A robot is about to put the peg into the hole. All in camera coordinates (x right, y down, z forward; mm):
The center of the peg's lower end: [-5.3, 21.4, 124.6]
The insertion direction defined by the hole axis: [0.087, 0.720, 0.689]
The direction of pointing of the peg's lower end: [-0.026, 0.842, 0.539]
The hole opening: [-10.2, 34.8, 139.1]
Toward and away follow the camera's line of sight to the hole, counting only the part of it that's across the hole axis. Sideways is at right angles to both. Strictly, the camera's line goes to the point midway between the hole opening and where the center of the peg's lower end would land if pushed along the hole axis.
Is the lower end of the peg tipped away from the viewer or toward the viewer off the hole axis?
Toward

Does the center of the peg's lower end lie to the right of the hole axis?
Yes

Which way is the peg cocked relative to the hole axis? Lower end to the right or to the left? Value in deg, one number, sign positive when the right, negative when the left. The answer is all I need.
-9

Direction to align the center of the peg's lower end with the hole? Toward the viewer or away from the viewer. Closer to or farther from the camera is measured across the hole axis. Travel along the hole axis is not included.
Away
